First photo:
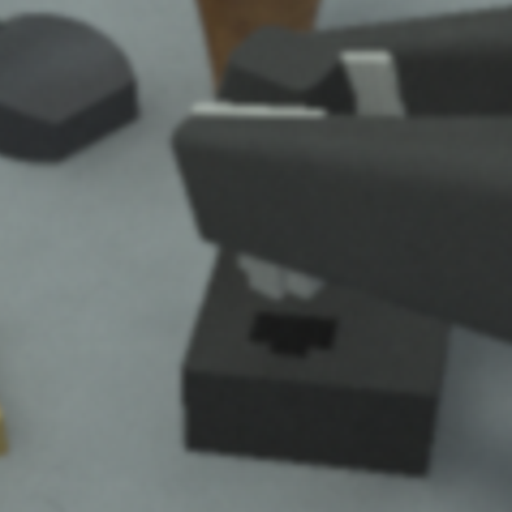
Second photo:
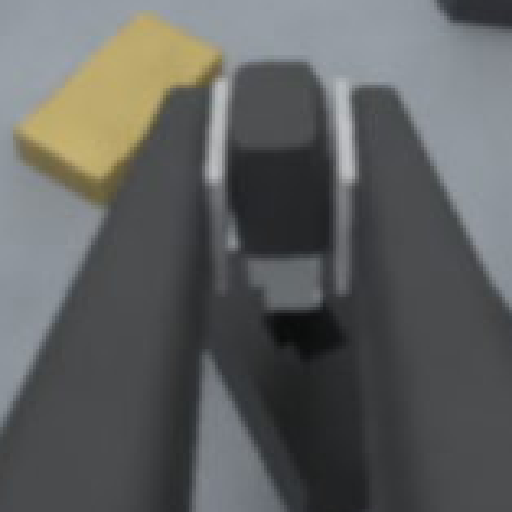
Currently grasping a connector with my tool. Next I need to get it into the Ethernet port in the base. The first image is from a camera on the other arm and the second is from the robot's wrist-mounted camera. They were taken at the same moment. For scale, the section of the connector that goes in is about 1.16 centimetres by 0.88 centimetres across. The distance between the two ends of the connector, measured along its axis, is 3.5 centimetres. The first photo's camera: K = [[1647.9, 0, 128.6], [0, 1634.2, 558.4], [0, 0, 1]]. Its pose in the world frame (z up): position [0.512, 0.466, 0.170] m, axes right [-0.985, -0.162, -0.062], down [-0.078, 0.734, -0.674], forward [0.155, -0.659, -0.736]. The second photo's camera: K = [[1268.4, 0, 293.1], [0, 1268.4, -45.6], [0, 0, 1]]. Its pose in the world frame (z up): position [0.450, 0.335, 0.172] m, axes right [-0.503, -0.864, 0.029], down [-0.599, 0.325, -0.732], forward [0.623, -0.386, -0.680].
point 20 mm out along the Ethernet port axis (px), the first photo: x=295, y=216
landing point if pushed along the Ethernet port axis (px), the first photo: x=286, y=339
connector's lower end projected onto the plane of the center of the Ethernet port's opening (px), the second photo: x=290, y=319
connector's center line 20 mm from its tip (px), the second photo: x=282, y=181
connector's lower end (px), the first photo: x=287, y=270
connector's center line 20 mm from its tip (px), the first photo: x=286, y=156
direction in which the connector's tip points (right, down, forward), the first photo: [0.08, 0.60, 0.80]
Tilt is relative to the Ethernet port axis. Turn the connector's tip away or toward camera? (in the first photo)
toward
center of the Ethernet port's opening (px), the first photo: x=293, y=330
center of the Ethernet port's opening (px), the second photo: x=306, y=317
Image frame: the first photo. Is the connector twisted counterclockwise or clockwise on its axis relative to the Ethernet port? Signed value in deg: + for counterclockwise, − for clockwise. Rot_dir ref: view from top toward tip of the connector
-26
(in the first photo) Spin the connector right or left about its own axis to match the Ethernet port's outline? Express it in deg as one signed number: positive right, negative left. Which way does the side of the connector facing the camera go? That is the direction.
26
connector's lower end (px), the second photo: x=293, y=268
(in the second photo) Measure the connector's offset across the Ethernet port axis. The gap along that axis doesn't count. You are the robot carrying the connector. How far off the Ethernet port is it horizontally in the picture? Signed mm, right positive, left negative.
-2 mm
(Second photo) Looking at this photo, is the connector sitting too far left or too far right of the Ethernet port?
It's sitting too far left.
